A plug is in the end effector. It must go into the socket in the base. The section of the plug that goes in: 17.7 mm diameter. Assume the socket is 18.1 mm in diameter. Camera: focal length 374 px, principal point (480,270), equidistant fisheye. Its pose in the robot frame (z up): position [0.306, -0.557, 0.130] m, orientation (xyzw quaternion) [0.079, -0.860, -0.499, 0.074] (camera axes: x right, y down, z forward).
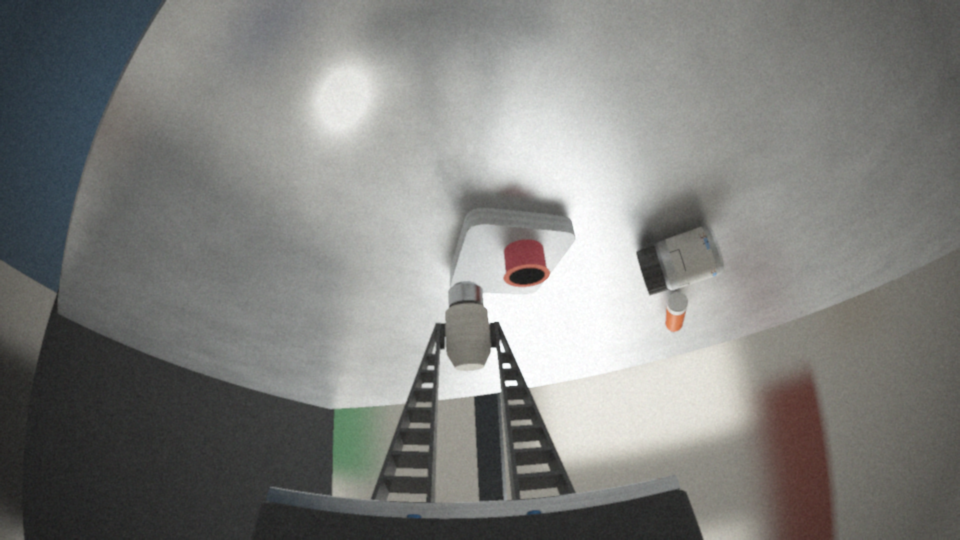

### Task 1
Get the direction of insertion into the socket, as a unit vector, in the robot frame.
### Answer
[0.00, 0.00, -1.00]
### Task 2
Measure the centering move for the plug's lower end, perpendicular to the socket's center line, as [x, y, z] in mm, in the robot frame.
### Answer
[-28.3, -13.7, 0.0]
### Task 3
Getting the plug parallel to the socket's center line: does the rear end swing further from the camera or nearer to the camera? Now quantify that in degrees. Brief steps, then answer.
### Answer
Tip at (465,286)
30 mm back along its center line: (468,343)
If it were straight, that would be at (467,343)
The difference has a component of 0.3 px further from the camera
At about 0.69 px/mm, that's 0.3 / 0.69 = 0.4 mm
Its rear end leans asin(0.4 / 30) = 1° that way, so its tip points nearer to the camera
Answer: nearer, 1°
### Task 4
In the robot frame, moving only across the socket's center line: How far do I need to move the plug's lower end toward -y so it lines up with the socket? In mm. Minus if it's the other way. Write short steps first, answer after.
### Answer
Move to the right ≈ 31.0 mm, along [-0.96, -0.28, 0.00]
Move further from the camera ≈ -5.2 mm, along [-0.28, 0.96, 0.00]
y: 31.0 × -0.28 + -5.2 × 0.96 = -13.7 mm
Answer: 13.7
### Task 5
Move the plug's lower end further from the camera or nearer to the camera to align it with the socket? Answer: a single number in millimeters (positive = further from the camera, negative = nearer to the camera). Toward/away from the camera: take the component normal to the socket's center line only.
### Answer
-5.2
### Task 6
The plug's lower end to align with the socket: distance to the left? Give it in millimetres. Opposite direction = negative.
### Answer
-31.0
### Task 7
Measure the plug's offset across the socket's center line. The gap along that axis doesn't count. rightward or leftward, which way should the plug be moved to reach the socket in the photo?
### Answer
rightward
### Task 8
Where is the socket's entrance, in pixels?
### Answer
(527,276)
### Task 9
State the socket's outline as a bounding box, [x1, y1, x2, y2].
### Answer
[508, 267, 545, 284]
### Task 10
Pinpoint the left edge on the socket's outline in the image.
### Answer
(508,277)
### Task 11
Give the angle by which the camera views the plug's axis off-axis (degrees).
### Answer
64°
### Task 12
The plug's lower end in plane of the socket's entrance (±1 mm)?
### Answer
yes
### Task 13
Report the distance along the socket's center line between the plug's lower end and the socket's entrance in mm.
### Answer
0.3 mm
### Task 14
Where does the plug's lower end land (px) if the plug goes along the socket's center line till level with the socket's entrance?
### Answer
(465,286)
